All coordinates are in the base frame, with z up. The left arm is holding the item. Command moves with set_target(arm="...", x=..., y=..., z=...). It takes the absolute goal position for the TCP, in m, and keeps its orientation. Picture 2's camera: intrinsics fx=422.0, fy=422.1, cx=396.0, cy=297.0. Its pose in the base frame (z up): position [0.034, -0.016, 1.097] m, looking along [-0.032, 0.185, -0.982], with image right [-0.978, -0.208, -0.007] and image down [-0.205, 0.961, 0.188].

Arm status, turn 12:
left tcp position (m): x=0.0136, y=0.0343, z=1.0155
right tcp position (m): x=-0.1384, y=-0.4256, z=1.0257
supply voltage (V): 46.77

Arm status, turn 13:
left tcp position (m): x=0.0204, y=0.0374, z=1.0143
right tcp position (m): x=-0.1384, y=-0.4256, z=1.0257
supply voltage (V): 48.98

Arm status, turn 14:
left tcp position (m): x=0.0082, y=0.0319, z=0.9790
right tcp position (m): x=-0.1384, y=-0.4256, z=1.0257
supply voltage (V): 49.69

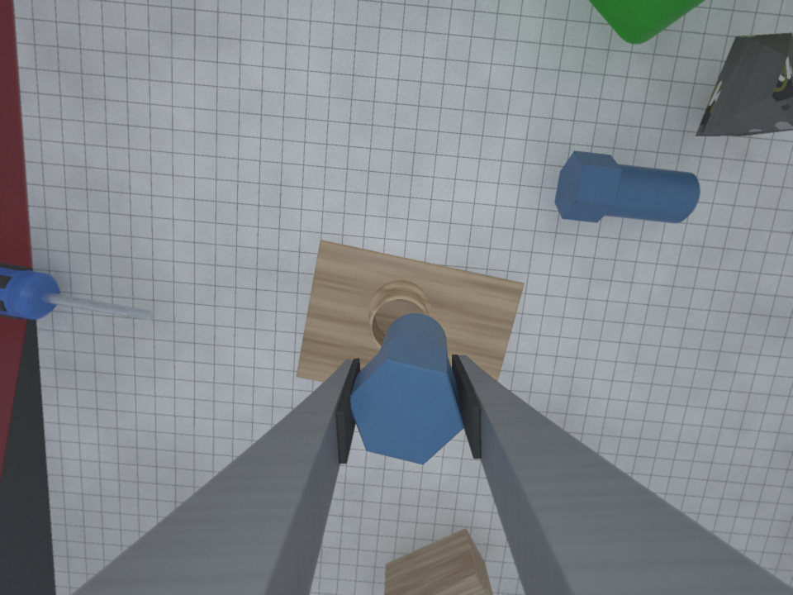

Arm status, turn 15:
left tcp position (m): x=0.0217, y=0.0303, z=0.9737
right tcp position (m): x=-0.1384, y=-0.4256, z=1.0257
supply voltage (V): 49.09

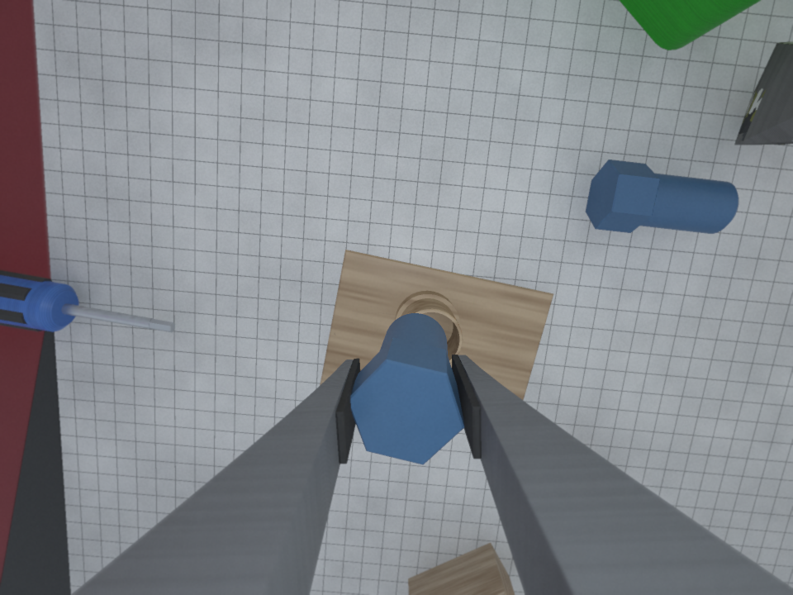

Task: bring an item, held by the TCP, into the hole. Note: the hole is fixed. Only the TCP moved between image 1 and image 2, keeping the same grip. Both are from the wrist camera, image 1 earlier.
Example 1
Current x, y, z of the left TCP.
x=0.0217, y=0.0303, z=0.9737
